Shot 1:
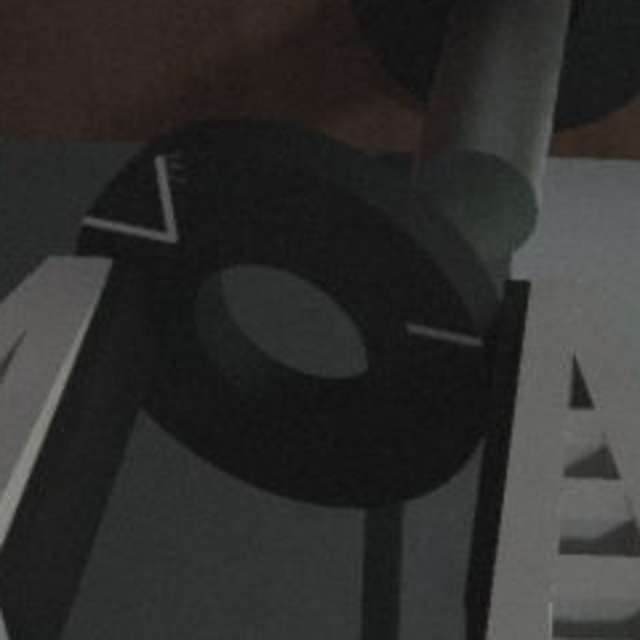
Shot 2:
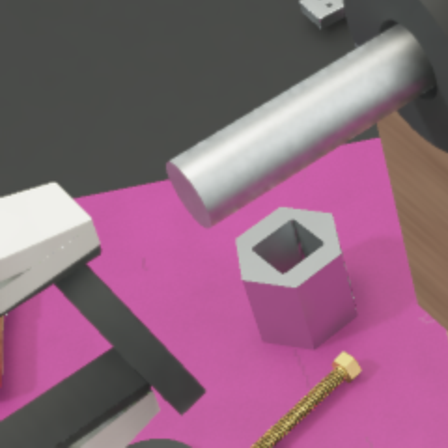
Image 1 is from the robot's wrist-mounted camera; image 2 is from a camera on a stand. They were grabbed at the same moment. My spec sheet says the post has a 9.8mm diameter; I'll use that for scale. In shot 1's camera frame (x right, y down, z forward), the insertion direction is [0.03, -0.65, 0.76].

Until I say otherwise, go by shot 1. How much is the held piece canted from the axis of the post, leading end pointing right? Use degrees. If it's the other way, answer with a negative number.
13.2

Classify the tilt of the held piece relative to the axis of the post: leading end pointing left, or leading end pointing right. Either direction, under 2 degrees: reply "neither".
right

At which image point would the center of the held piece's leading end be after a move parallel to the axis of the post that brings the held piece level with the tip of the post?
[336, 206]

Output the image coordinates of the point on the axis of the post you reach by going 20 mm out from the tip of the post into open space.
[436, 378]

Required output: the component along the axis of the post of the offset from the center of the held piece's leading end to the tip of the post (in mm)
12.2 mm

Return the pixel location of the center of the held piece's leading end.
[306, 305]

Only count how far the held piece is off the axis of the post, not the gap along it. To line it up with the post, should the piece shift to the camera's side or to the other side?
the camera's side

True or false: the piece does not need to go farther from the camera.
True

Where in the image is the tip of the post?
[471, 207]

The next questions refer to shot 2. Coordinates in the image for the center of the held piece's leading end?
[125, 304]

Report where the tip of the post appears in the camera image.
[188, 195]

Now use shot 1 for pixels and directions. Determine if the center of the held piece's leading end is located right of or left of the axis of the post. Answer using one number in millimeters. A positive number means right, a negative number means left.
-9.5

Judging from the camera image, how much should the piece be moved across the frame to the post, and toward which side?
9.5 mm toward the right

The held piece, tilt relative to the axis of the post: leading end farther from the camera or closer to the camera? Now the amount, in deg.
closer, 4.9 degrees

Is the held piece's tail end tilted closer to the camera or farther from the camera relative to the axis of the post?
farther

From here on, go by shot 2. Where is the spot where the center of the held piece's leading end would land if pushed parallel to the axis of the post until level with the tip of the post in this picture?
[208, 251]

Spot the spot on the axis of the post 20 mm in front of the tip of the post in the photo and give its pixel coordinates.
[42, 285]

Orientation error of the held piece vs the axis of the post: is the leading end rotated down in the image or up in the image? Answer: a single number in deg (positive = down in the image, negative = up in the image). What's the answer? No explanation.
-10.6

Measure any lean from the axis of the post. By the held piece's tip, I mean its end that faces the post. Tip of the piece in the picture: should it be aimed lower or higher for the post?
lower

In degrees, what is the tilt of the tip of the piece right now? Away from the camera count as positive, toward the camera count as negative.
-9.4°
